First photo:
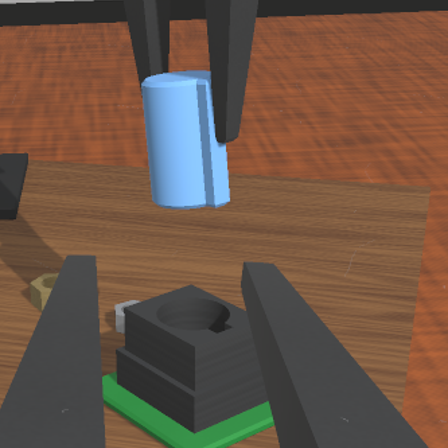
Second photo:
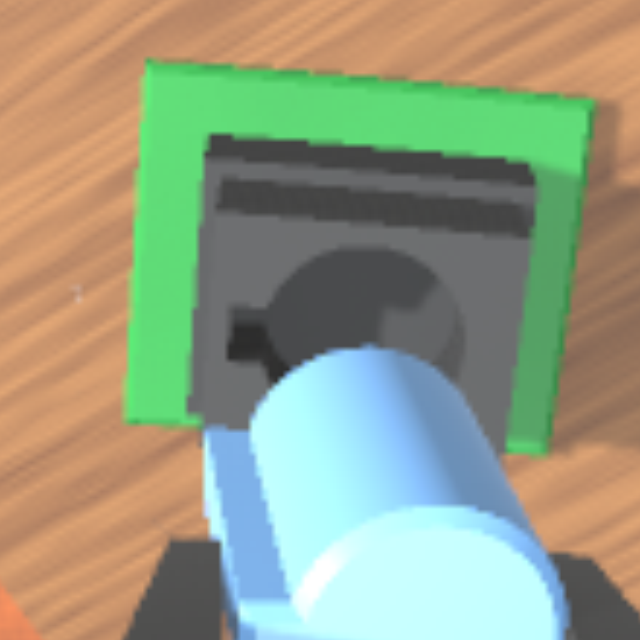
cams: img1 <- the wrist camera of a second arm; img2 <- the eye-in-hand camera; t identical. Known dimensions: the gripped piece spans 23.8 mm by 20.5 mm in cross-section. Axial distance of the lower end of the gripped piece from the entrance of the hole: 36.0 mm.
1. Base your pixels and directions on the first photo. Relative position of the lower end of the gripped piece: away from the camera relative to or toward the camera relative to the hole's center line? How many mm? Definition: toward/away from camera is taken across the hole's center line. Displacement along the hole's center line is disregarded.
Toward, 2.8 mm

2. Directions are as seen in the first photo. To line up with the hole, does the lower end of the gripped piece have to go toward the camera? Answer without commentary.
No

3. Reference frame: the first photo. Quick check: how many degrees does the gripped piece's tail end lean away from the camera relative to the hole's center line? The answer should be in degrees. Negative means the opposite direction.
5

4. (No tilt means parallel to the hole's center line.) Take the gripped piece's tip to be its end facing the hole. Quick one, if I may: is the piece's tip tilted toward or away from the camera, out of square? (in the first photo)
Toward

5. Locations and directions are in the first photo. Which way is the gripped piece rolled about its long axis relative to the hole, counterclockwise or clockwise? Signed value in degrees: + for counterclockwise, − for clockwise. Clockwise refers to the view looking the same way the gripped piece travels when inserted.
1

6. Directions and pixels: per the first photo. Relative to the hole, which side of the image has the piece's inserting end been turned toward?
Right

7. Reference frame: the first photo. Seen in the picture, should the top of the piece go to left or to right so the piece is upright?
right
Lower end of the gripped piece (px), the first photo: [189, 200]
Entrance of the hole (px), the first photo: [193, 313]
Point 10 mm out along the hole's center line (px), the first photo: [193, 282]
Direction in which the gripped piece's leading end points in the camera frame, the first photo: [0.10, 0.95, 0.29]
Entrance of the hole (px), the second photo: [363, 344]
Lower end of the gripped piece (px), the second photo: [359, 454]
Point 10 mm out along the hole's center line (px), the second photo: [366, 377]
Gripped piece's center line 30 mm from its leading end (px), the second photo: [419, 616]
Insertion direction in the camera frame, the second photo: [0.01, -0.42, 0.91]
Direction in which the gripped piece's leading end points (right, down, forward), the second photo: [-0.11, -0.42, 0.90]
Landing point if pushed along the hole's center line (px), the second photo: [350, 320]
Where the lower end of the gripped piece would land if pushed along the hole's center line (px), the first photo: [190, 317]
